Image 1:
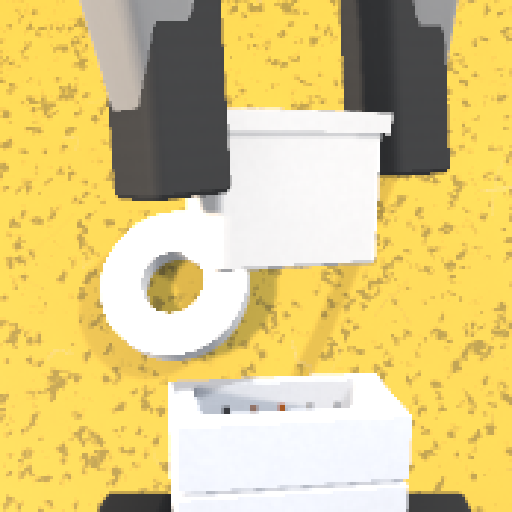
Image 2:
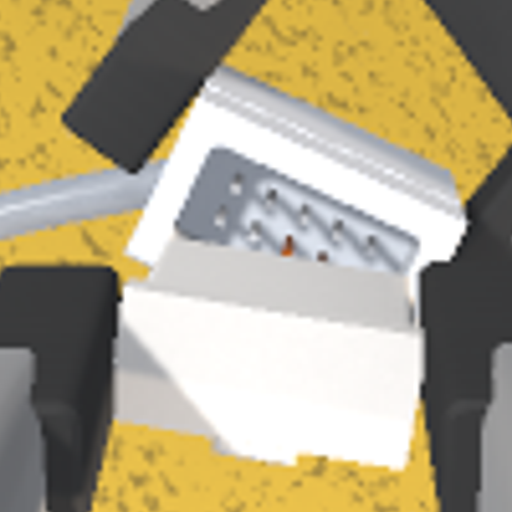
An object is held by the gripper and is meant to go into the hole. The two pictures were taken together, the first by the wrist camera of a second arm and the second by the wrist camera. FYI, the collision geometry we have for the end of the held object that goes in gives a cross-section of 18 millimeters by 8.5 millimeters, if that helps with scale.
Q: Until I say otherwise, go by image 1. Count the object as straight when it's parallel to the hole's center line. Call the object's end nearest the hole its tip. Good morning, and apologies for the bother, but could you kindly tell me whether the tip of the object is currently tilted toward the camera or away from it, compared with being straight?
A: Toward

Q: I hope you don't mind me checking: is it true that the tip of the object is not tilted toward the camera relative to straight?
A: No

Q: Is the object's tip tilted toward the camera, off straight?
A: Yes.

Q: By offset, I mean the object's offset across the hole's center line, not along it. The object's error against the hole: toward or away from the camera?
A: Away

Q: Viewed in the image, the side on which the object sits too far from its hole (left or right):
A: Left

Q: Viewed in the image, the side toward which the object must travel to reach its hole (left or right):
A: Right

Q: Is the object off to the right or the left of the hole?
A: It's off to the left.
